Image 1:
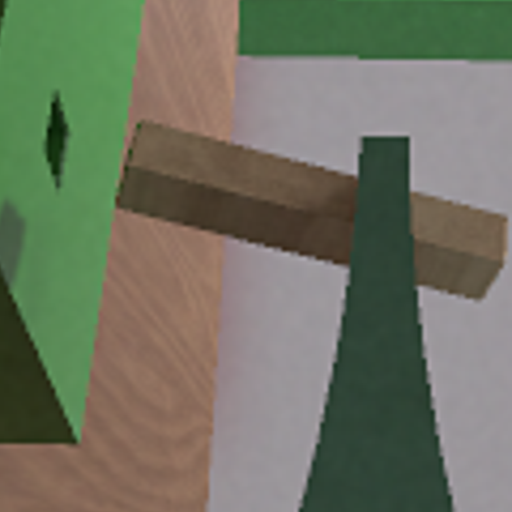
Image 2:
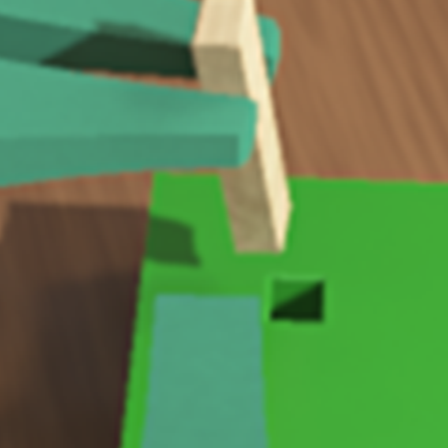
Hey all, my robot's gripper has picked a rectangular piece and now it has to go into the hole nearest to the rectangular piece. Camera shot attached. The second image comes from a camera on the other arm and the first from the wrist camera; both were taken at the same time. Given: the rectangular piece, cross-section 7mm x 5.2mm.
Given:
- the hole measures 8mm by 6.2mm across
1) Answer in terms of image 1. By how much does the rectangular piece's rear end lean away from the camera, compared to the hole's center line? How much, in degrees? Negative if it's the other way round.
9

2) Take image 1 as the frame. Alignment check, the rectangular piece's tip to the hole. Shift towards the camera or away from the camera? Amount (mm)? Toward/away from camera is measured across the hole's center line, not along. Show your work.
Image 1: tip at (125, 163), hole at (57, 141)
Image 2: tip at (263, 230), hole at (295, 298)
Let g be the gap along the axis, d the offset away from image 1's camera, and s the offset downward in image 1
s ≈ 1.9 mm
In image 1 it looks 6.2 mm out along the axis: 0.98 g + 0.22 d = 6.2
In image 2 it looks 7.9 mm out along the axis: 0.78 g - 0.55 d - 0.31 s = 7.9
Solving: g = 7.4 mm, d = -4.9 mm
So: Away, 4.9 mm

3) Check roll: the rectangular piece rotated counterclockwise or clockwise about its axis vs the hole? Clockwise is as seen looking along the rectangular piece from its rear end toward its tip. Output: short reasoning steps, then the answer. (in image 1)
Across its tip, its midline runs from (118, 186) to (132, 141)
Matched to the hole, that would run from (118, 188) to (133, 139)
So it's rolled about 7° clockwise
So: Clockwise

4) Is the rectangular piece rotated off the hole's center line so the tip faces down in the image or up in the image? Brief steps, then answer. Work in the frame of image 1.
Tip at (125, 163)
30 mm back along its center line: (436, 244)
If it were straight, that would be at (452, 169)
The difference has a component of 76.6 px down in the image
At about 10.84 px/mm, that's 76.6 / 10.84 = 7.1 mm
Its rear end leans asin(7.1 / 30) = 14° that way, so its tip points up in the image
So: Up
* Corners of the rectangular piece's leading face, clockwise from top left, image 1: (138, 118), (127, 162), (113, 207), (124, 163)
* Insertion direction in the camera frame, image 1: [-1.00, -0.02, -0.02]
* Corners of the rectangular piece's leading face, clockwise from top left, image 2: (245, 205), (289, 207), (280, 255), (236, 252)
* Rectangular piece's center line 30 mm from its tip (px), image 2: (229, 56)
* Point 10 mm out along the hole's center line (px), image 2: (298, 231)
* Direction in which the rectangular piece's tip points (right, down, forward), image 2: [0.12, 0.56, 0.82]
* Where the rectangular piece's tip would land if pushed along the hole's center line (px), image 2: (261, 279)
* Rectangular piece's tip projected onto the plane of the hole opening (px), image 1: (44, 161)
